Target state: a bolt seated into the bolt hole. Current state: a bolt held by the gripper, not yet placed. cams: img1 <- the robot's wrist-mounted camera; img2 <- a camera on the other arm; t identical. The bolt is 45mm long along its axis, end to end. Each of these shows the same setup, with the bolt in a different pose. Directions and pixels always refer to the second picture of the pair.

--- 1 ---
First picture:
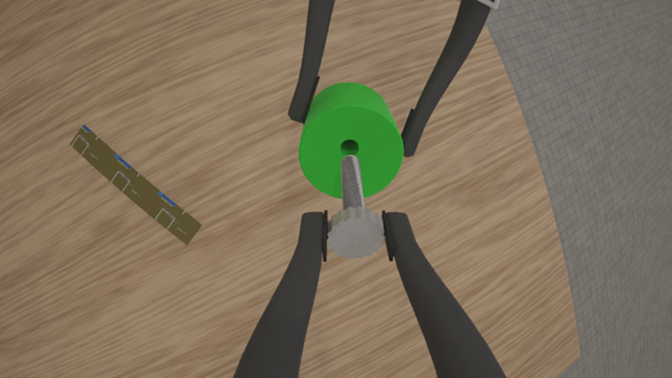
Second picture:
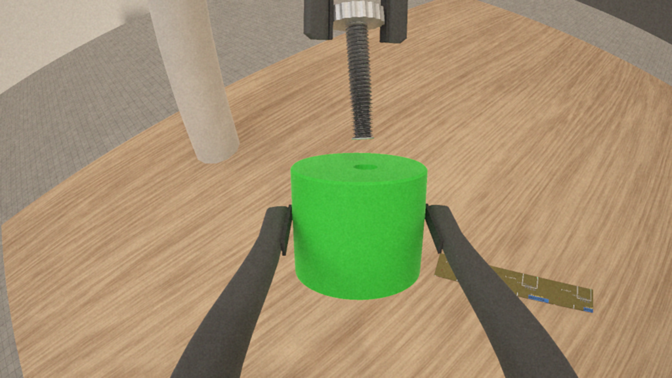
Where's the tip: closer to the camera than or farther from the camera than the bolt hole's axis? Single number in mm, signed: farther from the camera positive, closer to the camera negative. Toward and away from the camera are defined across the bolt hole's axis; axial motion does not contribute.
2.4
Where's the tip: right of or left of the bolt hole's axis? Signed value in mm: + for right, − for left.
-0.9
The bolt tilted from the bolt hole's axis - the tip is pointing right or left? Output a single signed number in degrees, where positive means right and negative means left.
3.3
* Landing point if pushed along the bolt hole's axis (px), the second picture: (362, 165)

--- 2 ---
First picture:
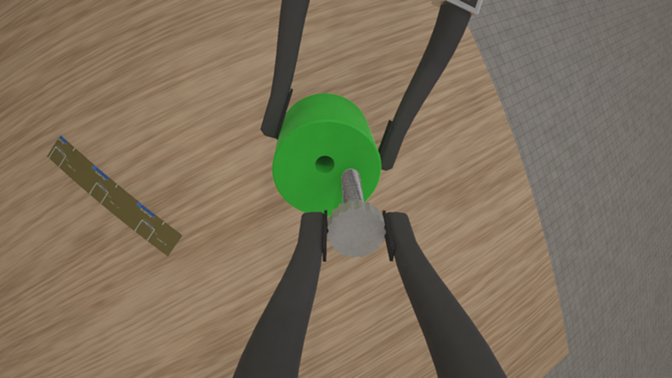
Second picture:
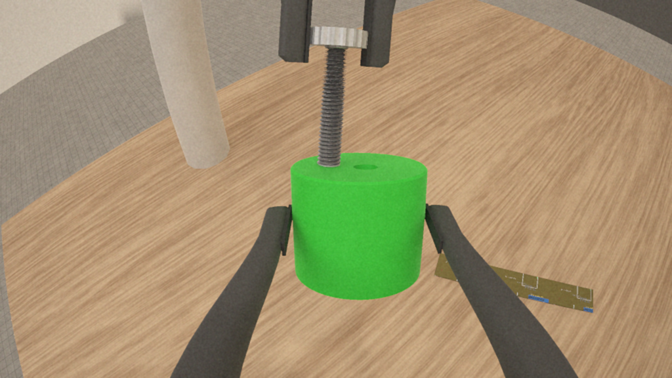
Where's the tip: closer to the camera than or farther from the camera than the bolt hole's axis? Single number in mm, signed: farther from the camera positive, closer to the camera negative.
1.6
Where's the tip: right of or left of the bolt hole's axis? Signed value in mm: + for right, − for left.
-12.3
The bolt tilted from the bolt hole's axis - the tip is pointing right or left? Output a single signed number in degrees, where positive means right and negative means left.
-4.3
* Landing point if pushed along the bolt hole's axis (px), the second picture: (328, 165)

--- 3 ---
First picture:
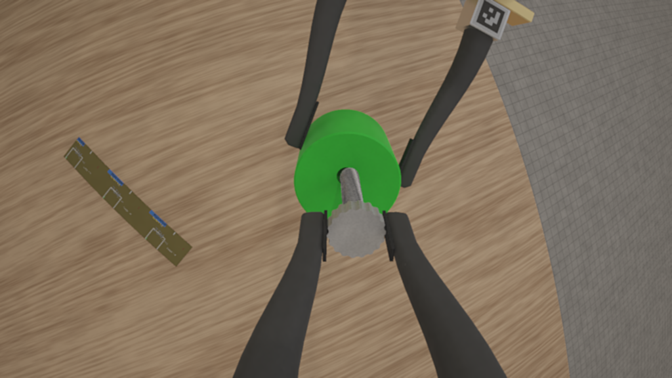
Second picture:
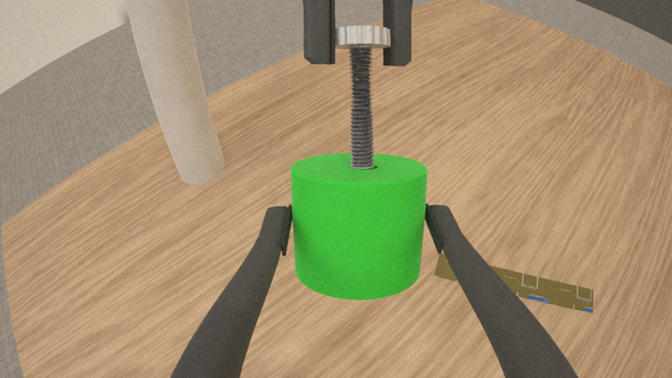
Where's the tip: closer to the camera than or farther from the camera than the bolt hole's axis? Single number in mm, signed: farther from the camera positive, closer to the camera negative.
-0.9
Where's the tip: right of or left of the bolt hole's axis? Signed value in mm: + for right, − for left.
-1.1
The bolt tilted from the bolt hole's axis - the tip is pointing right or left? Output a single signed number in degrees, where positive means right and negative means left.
1.1
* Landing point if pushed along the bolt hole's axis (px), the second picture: (362, 167)
